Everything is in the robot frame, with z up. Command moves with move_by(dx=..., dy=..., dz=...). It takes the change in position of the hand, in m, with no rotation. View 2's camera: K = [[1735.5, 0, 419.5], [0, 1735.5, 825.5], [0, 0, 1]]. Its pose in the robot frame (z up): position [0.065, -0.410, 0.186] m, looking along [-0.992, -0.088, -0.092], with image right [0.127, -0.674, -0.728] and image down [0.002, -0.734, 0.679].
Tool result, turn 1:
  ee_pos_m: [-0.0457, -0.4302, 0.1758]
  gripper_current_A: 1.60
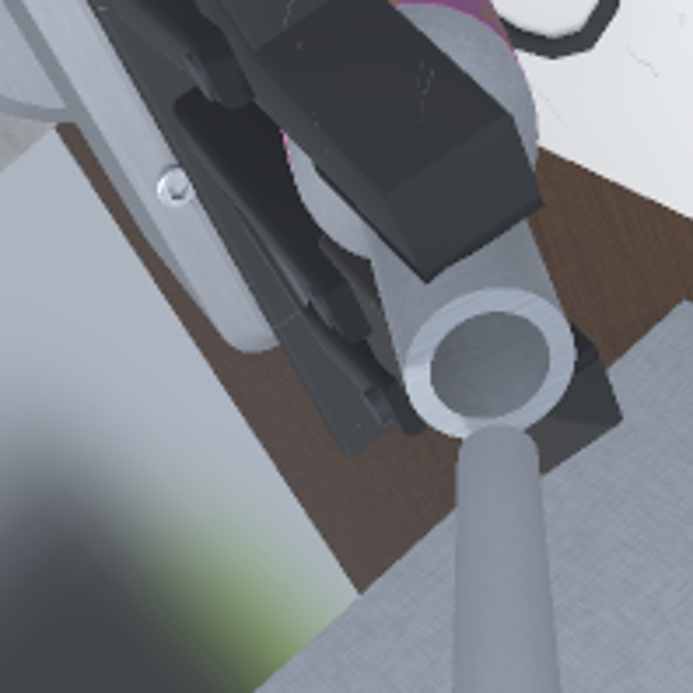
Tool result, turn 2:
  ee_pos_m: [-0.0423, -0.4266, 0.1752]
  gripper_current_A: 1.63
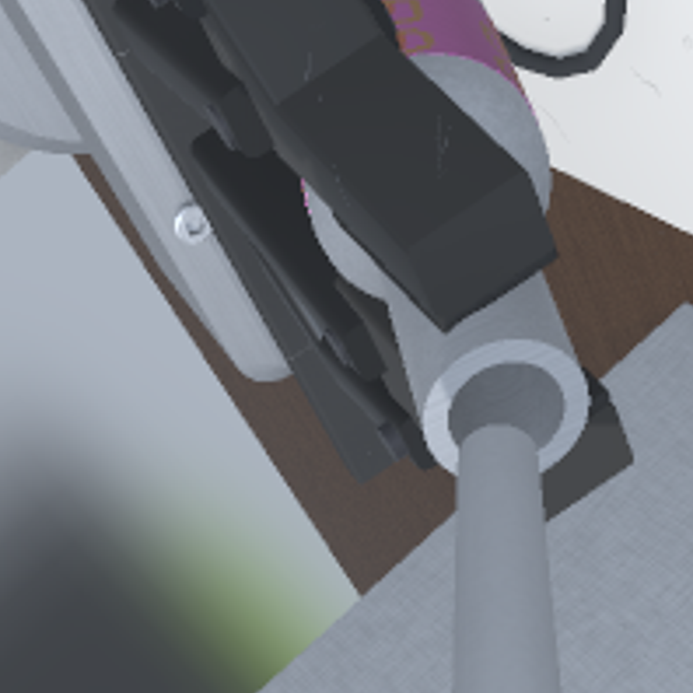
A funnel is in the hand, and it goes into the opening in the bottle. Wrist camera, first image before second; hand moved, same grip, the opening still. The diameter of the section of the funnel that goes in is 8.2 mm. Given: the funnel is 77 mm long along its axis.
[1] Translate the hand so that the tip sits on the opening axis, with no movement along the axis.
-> move_by(dx=0.0002, dy=-0.0009, dz=-0.0016)
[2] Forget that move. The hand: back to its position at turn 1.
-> move_by(dx=-0.0034, dy=-0.0036, dz=0.0006)
